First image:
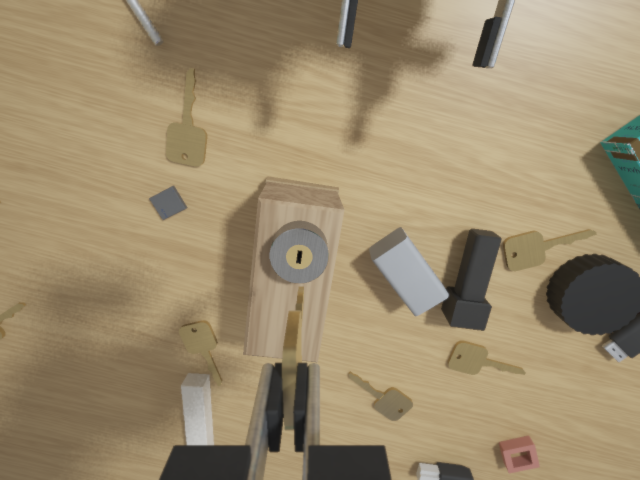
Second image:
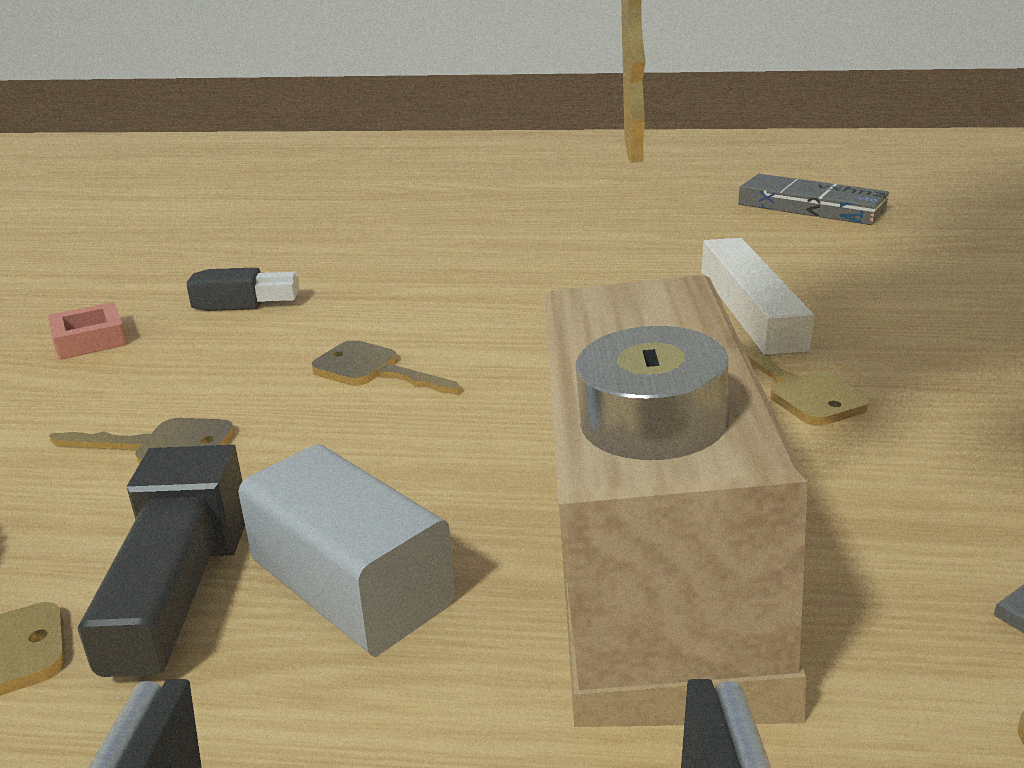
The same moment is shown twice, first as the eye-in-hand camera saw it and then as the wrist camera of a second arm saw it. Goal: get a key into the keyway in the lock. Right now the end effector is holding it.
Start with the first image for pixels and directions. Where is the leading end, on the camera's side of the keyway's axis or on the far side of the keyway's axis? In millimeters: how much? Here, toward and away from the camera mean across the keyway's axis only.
camera's side, 2.4 mm

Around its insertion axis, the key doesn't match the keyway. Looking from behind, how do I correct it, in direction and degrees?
Clockwise by 9°

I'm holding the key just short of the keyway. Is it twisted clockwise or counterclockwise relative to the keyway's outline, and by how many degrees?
Counterclockwise, 9 degrees.

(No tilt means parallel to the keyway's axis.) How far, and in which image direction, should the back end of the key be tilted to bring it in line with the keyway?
2° to the right

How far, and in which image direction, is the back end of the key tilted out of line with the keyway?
2° to the left
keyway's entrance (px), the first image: (299, 257)
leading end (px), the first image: (301, 289)
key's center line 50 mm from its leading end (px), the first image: (291, 384)
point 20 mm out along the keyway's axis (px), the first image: (298, 274)
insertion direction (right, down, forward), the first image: [-0.04, -0.33, 0.94]
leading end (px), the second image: (635, 161)
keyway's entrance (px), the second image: (650, 358)
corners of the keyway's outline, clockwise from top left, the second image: (642, 350), (654, 349), (659, 365), (646, 367)
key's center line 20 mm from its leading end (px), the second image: (633, 31)
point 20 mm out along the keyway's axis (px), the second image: (645, 256)
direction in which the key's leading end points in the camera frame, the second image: [0.08, 0.89, 0.46]
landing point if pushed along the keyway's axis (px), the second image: (646, 364)
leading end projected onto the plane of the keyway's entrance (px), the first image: (302, 252)
